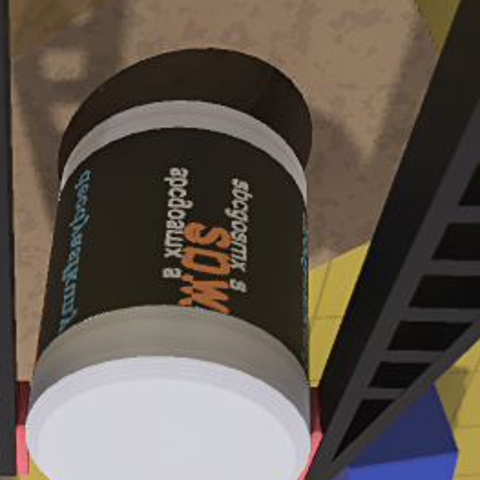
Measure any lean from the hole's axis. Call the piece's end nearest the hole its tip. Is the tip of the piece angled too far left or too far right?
Too far right
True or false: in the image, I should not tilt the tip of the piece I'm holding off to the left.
False
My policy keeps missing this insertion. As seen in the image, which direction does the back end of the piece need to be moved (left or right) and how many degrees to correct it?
Right, 11.7 degrees
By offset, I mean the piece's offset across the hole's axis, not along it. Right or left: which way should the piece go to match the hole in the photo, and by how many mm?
Right, 1.5 mm
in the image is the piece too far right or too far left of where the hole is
too far left
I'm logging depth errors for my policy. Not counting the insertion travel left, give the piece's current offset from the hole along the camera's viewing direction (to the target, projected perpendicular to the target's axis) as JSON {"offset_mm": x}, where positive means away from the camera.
{"offset_mm": 3.1}
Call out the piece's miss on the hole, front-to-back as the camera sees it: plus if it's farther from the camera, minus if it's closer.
+3.1 mm
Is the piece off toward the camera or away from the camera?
away from the camera
